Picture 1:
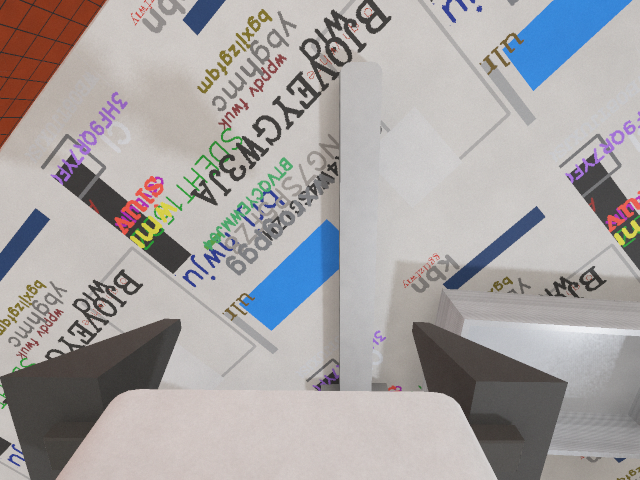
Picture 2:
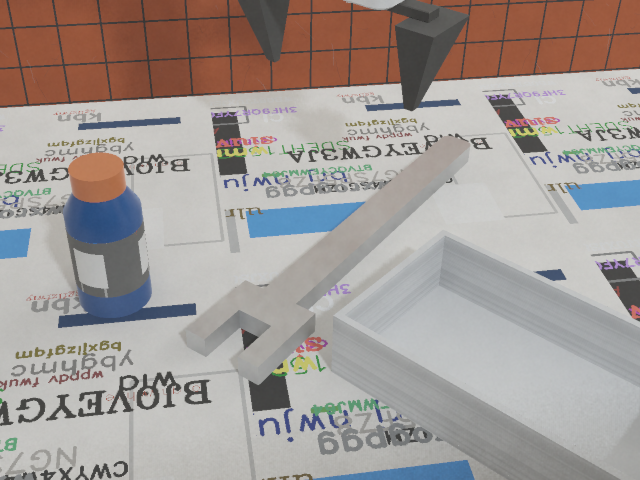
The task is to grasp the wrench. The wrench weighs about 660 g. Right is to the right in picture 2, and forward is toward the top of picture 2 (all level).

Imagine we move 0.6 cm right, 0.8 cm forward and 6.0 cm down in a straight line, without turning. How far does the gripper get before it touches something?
All the way
